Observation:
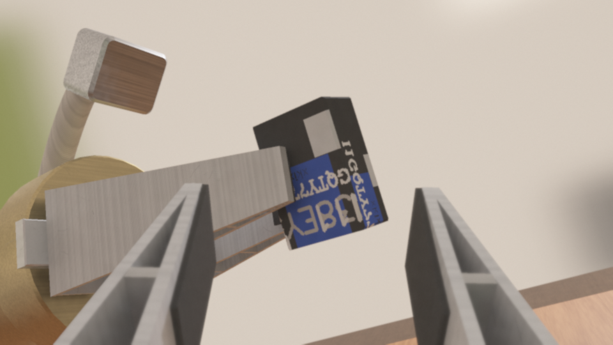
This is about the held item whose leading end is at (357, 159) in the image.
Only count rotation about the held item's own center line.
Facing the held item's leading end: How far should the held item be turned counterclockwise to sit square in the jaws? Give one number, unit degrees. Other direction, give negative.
-12
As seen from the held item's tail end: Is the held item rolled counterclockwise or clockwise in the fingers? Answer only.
clockwise
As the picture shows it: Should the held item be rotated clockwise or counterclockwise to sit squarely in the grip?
clockwise
